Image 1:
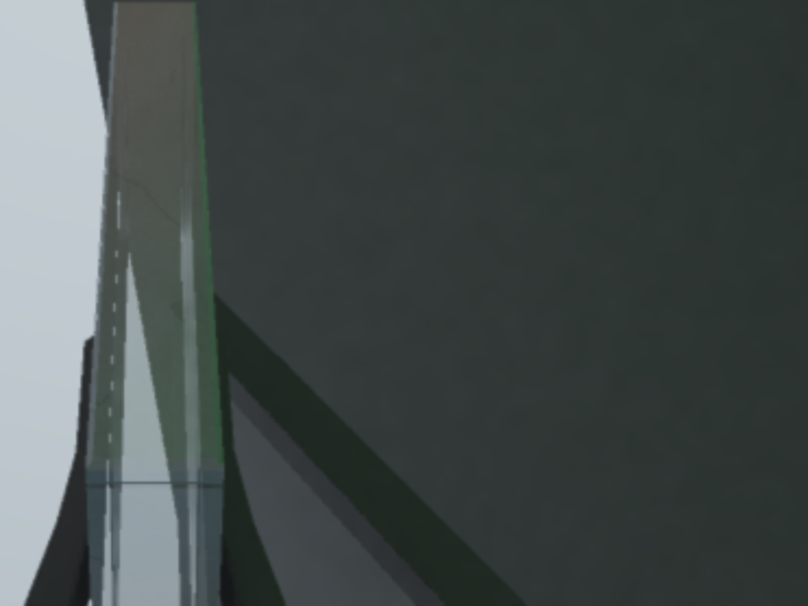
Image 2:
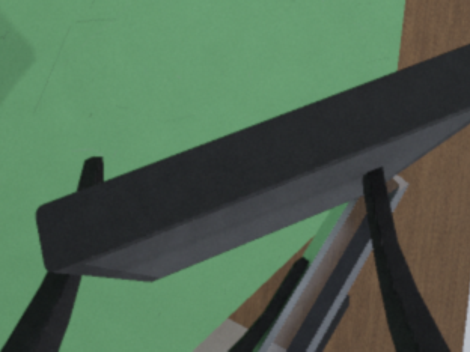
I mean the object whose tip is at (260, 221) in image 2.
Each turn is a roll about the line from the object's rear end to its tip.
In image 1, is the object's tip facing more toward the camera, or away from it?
toward

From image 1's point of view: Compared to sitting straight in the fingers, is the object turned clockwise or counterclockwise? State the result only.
clockwise

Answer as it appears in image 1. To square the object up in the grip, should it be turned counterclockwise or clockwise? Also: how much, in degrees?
21° counterclockwise

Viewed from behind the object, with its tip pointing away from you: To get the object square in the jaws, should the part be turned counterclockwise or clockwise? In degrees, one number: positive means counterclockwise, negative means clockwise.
-21
